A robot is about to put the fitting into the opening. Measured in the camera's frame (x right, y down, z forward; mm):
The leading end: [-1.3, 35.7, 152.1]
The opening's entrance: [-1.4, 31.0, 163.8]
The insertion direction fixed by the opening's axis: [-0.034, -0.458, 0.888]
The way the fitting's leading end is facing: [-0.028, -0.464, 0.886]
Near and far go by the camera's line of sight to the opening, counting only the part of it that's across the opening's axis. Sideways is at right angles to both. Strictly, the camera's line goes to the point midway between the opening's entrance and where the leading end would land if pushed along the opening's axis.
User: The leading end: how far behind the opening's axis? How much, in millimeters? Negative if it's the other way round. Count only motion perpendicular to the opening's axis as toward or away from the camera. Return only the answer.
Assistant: -1.2
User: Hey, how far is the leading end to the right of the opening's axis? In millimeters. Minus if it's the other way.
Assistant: -0.2
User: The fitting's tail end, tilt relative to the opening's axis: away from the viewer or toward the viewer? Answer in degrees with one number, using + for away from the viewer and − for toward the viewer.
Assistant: 0
